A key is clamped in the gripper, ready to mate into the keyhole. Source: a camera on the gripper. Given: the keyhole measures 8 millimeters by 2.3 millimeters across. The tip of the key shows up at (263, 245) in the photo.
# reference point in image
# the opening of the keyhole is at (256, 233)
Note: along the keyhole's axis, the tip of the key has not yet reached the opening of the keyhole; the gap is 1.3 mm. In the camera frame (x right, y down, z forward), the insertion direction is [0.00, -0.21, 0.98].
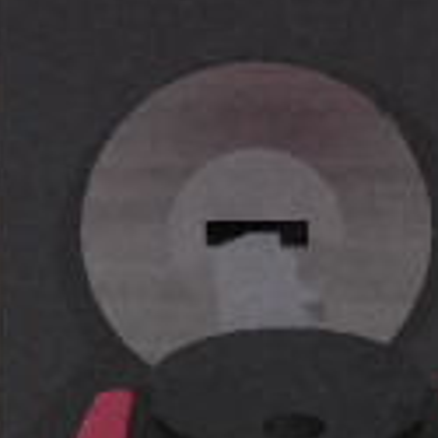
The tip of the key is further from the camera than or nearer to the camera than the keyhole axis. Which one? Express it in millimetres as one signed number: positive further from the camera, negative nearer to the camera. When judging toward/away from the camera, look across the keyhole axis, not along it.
0.6

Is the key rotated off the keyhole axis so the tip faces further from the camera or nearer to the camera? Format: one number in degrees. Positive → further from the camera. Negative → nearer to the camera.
-6

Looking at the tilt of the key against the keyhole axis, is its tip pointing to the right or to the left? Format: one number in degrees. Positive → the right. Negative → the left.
-3

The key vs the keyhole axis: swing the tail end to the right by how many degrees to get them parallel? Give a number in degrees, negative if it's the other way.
-3

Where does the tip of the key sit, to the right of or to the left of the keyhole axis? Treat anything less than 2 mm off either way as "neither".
neither
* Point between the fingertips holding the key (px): (288, 415)
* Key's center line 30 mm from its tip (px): (290, 422)
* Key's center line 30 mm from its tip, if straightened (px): (263, 377)
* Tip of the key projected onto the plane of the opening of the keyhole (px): (263, 240)
